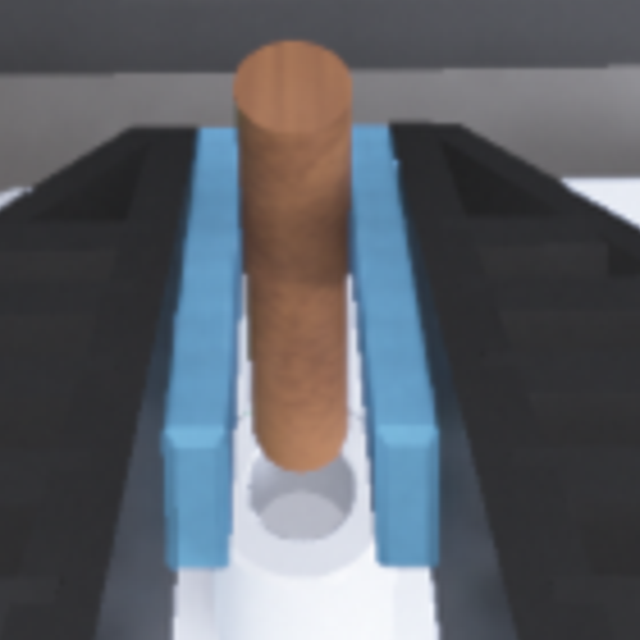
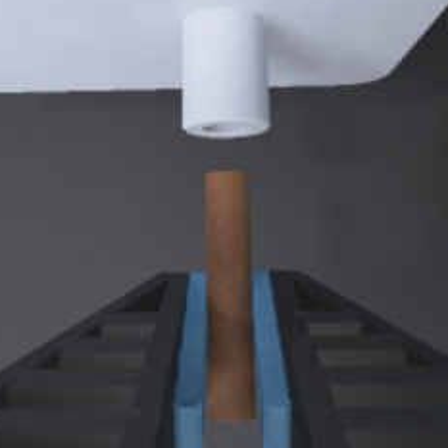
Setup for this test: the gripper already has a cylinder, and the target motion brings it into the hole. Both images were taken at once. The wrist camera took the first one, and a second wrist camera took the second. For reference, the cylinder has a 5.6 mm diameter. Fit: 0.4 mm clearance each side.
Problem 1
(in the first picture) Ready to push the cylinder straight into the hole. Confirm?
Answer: Yes. It's lined up and straight, so slide it straight in.
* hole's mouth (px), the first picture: (300, 483)
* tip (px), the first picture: (300, 423)
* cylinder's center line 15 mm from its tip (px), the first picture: (296, 261)
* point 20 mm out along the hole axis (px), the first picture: (296, 276)
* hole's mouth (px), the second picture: (226, 129)
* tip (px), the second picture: (227, 174)
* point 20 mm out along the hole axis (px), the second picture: (229, 289)
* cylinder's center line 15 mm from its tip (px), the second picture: (229, 296)
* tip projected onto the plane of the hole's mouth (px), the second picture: (226, 130)
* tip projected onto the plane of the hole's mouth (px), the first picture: (301, 479)
